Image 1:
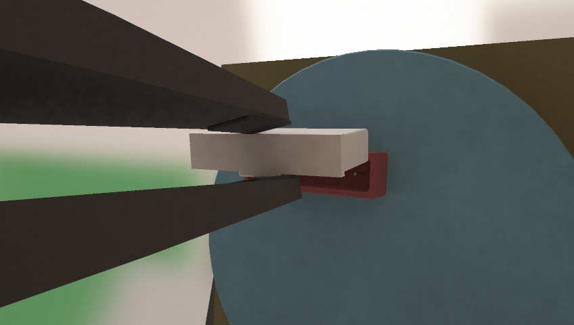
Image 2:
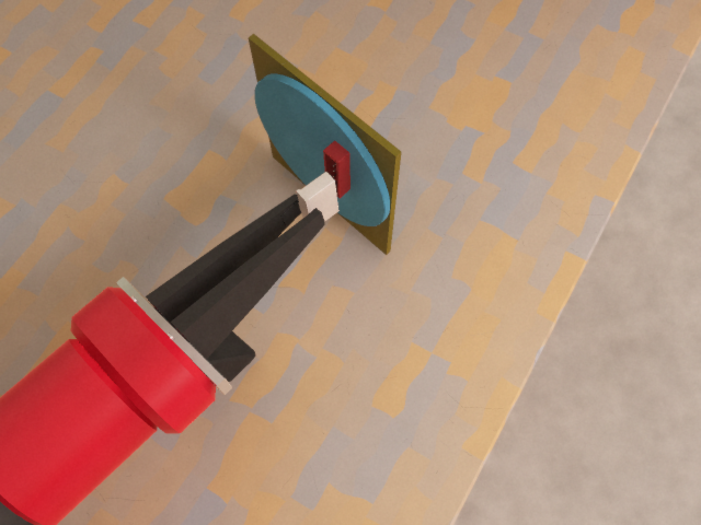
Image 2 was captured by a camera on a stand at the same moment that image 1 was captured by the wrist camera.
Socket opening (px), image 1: (304, 170)
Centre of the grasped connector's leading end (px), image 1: (299, 143)
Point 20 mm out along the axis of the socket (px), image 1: (267, 173)
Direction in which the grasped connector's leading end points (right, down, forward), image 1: [0.47, -0.15, 0.87]
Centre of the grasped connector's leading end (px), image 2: (332, 191)
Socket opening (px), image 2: (331, 175)
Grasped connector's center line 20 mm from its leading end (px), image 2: (306, 211)
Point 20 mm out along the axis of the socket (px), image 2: (307, 196)
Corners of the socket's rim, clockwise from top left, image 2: (325, 153), (336, 162), (337, 196), (327, 187)
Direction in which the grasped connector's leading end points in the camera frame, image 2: [0.78, -0.59, 0.21]
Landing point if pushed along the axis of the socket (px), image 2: (340, 184)
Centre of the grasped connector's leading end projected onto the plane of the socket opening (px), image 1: (310, 144)
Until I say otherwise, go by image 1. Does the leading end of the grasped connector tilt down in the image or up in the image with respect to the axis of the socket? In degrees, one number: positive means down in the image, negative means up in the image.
-7
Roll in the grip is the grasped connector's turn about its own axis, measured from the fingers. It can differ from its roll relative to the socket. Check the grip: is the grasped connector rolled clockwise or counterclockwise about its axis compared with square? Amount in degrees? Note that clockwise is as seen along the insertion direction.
Clockwise, 12°
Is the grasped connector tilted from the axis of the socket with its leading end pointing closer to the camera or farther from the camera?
Farther
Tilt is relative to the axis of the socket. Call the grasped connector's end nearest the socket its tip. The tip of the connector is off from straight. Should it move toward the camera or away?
toward
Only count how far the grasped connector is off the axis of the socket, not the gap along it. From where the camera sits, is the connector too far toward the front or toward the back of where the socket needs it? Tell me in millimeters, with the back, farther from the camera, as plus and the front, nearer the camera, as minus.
-2 mm
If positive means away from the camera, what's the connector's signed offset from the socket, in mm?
-2 mm
